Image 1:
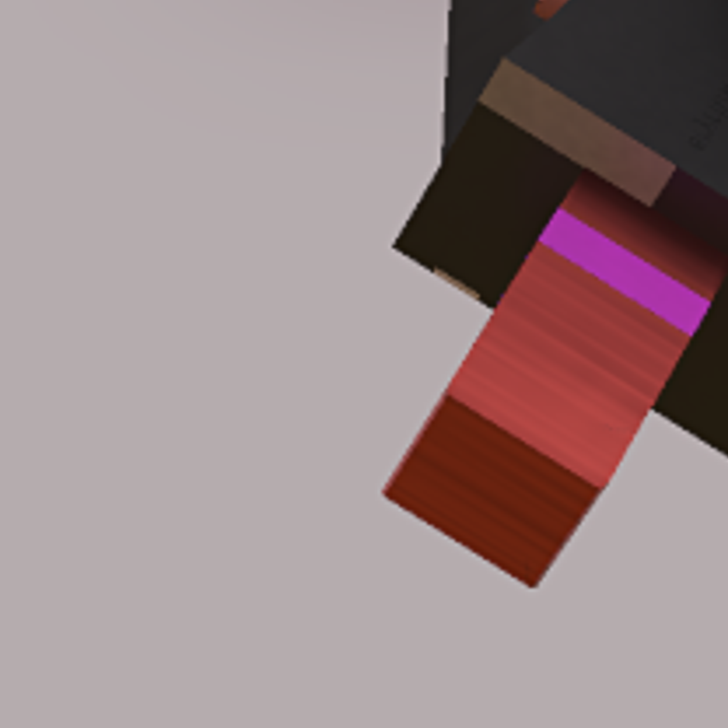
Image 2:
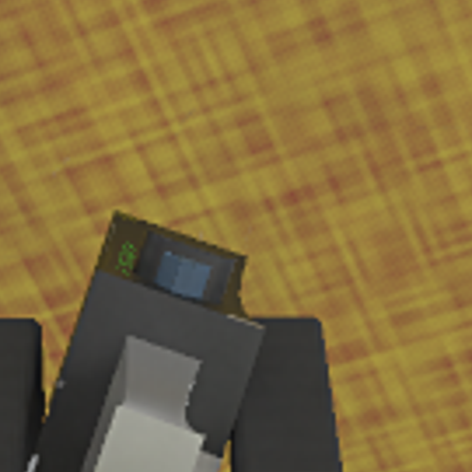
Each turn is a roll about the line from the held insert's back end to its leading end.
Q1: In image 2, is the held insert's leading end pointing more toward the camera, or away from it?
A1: Away
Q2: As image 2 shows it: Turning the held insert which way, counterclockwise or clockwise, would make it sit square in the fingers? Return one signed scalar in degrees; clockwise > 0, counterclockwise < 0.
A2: -19
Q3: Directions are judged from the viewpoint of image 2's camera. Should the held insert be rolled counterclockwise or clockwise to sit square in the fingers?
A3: Counterclockwise
